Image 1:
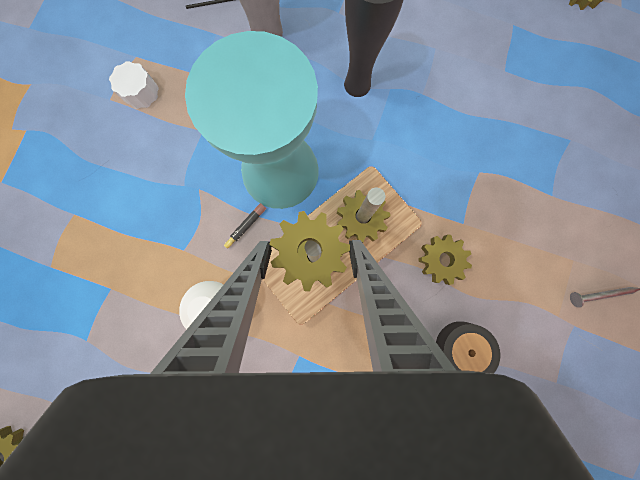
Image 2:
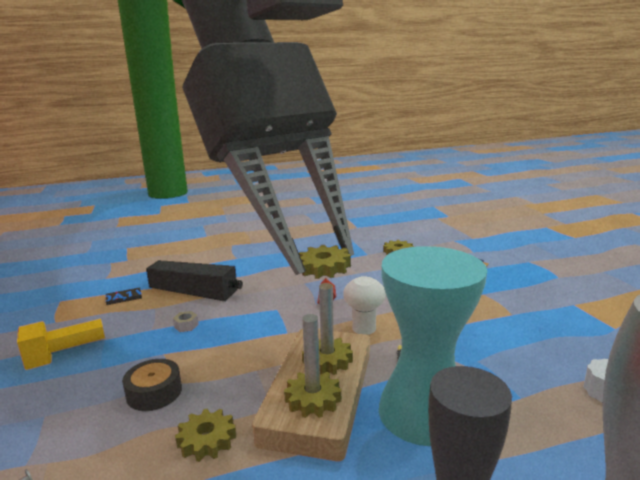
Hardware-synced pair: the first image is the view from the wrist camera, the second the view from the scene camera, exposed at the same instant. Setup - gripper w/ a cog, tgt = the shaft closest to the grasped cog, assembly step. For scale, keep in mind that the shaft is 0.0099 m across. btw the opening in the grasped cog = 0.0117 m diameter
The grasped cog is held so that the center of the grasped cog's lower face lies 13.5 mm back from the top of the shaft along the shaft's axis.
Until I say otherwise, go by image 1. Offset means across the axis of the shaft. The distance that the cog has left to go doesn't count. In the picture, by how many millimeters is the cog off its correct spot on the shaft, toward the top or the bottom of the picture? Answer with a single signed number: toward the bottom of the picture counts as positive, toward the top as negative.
+3.8 mm
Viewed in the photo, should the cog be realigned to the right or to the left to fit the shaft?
Right
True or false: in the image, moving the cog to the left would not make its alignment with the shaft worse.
False
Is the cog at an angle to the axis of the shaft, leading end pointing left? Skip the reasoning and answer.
Yes
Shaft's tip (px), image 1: (313, 247)
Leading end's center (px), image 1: (309, 252)
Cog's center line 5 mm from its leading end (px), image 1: (309, 251)
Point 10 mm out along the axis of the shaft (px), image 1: (313, 245)
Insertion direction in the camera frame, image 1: [0.00, 0.13, 0.99]
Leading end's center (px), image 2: (324, 266)
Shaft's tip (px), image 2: (325, 286)
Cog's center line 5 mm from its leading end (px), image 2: (323, 260)
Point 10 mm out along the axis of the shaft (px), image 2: (325, 273)
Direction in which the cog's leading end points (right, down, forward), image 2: [0.07, 0.92, 0.39]
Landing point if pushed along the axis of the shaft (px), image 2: (324, 283)
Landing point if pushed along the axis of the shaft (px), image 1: (310, 254)
